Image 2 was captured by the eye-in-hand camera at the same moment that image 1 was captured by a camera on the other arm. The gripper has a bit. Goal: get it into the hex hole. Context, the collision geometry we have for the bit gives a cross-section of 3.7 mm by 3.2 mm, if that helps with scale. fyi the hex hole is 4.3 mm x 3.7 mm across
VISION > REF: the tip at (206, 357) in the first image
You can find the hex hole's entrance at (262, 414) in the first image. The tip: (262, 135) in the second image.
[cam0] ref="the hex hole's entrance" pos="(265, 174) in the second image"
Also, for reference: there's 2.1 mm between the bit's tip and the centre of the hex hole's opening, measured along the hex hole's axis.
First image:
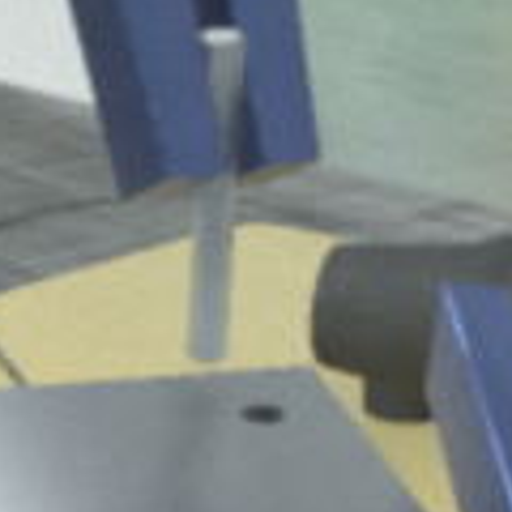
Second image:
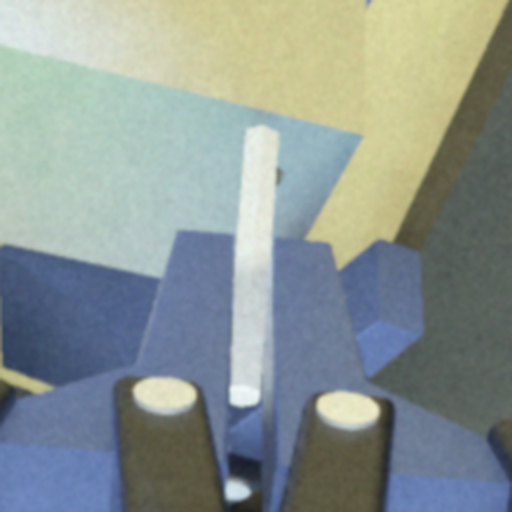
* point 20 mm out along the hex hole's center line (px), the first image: (273, 194)
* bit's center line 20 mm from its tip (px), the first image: (217, 147)
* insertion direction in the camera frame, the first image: [-0.03, 0.93, 0.36]
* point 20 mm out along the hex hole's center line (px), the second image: (256, 332)
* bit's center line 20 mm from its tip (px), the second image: (248, 304)
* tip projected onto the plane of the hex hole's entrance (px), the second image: (263, 119)
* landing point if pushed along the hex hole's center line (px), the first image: (205, 378)
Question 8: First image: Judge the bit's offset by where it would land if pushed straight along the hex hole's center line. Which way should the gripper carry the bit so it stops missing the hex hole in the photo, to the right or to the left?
It should carry it to the right.
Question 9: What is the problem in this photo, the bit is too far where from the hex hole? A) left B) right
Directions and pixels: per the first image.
A
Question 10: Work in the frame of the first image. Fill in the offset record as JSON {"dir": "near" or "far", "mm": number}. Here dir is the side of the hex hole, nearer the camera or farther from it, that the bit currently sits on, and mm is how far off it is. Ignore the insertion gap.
{"dir": "far", "mm": 7.0}
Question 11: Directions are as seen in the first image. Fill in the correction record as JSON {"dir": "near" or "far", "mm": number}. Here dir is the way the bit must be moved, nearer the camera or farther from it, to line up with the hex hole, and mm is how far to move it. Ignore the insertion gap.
{"dir": "near", "mm": 7.0}
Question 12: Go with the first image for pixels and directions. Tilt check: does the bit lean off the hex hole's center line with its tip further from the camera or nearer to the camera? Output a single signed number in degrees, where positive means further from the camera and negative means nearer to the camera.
3
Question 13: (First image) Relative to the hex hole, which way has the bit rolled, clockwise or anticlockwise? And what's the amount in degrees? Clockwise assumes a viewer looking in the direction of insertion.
anticlockwise, 13 degrees
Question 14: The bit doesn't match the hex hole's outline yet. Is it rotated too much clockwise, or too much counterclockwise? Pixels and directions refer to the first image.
It's rotated too much counterclockwise.
